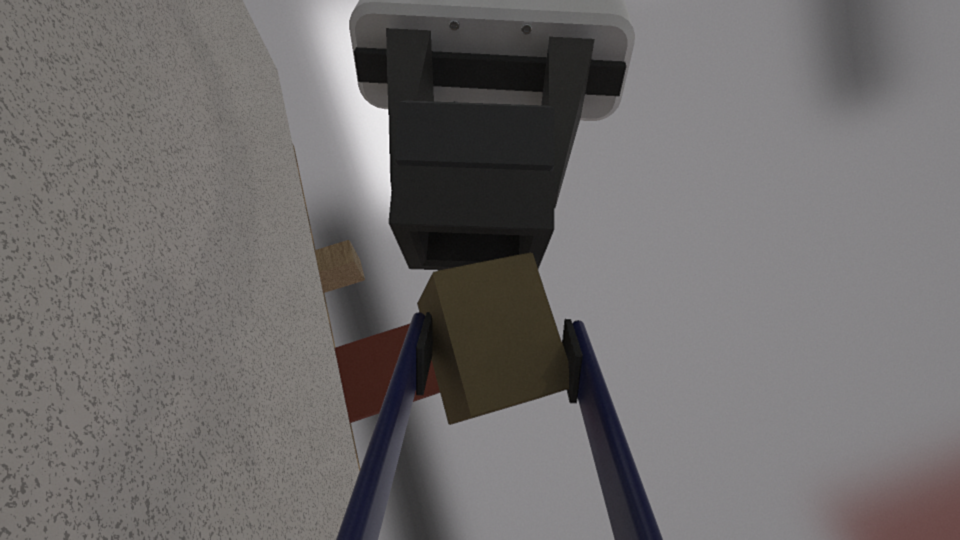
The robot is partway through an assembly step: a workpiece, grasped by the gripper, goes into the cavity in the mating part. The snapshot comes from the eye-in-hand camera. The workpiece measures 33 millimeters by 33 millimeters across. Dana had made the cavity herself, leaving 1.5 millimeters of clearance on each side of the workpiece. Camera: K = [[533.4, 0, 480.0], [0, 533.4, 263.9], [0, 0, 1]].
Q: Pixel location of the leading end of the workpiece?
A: (471, 278)

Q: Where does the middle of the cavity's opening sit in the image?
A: (472, 252)

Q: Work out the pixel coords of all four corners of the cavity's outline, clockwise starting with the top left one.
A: (416, 233), (527, 237), (518, 268), (426, 264)

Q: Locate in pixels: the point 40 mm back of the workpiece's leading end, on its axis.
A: (505, 396)

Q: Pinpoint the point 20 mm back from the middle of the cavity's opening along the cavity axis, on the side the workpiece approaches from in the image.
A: (469, 307)

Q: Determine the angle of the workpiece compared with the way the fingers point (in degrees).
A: 56.6°

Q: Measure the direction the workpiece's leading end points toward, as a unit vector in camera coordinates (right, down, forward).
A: [-0.28, -0.92, 0.27]

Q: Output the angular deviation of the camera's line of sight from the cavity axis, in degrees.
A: 72.4°

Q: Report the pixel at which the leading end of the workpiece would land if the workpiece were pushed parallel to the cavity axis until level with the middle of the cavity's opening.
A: (472, 244)

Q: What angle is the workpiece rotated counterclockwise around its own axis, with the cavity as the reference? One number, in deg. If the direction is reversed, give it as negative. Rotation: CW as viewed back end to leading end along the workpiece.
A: -14.5

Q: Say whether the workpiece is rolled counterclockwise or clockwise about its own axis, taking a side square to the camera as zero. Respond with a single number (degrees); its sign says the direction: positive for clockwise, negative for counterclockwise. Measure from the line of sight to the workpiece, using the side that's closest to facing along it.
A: 18.0

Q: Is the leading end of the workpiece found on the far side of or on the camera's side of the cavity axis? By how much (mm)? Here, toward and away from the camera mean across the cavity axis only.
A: camera's side, 8.4 mm

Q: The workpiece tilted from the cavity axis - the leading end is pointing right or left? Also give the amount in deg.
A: left, 18.2°

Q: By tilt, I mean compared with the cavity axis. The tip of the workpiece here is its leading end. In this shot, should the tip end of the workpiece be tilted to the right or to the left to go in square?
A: It should be tilted to the right.

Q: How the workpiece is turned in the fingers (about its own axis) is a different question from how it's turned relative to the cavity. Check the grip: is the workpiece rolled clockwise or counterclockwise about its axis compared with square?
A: clockwise
